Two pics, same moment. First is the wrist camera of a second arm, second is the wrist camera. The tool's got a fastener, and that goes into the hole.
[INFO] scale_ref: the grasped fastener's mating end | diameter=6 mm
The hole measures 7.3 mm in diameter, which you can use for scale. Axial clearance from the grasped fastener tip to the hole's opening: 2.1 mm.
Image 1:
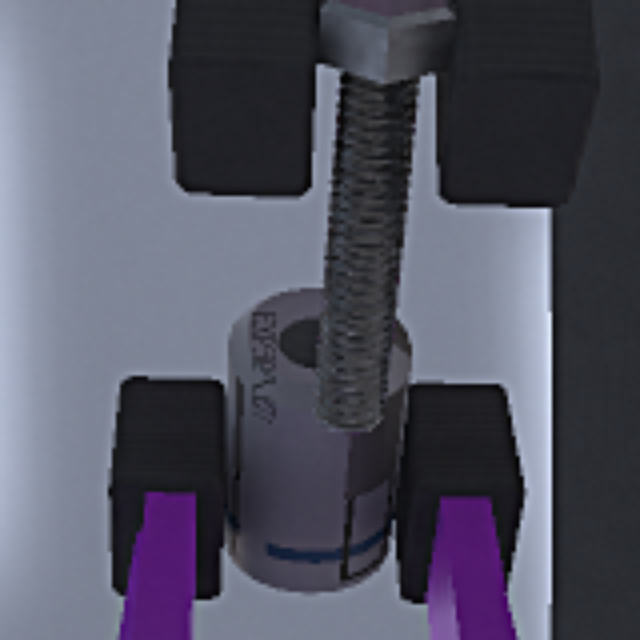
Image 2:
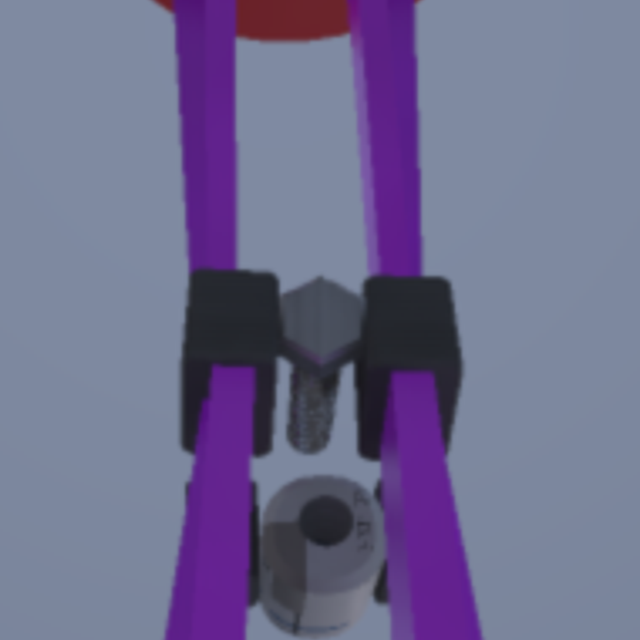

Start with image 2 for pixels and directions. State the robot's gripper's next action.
Tilt the fastener's rear end 3.4° further from the camera, pivoting on its tip. Move the fastener 4.0 mm to the right and 11.0 mm nearer to the camera. Then push it straight in.
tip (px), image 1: (348, 413)
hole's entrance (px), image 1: (319, 343)
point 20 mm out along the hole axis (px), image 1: (332, 153)
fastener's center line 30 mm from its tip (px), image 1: (379, 86)
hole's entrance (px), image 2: (326, 520)
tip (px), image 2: (308, 435)
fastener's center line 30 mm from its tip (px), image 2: (318, 345)
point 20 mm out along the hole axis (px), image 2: (336, 464)
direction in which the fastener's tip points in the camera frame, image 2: [-0.02, 0.61, 0.79]
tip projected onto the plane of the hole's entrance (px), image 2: (308, 441)
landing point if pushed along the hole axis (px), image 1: (346, 431)
